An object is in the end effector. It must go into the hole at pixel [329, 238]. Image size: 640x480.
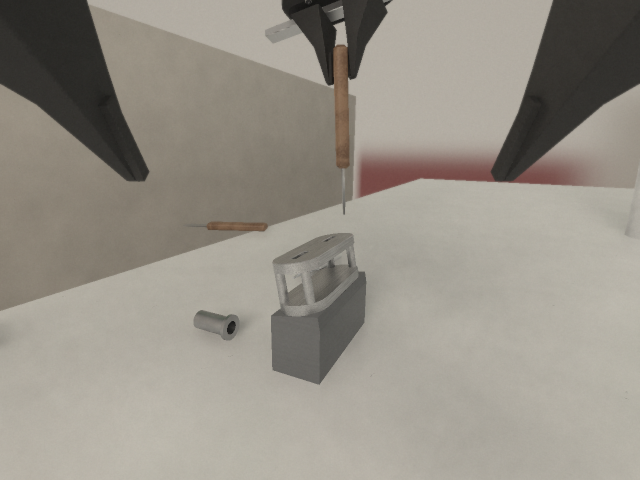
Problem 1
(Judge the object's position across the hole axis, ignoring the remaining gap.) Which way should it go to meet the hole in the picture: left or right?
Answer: Left
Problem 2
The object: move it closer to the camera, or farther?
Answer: Closer
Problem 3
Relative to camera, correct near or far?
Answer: Near
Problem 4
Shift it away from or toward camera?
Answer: Toward
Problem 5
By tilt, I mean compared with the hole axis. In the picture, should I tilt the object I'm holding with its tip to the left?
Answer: No
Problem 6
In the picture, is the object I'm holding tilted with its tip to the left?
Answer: Yes
